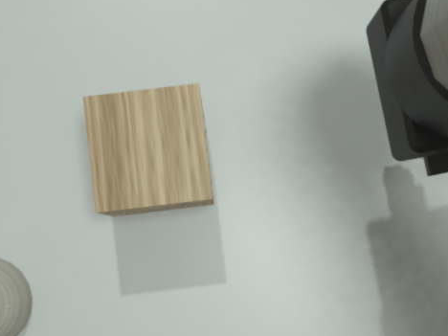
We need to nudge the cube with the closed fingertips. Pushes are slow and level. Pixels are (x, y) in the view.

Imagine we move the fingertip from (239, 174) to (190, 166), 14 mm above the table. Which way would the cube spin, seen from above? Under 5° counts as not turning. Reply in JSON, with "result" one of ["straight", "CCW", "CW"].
{"result": "straight"}
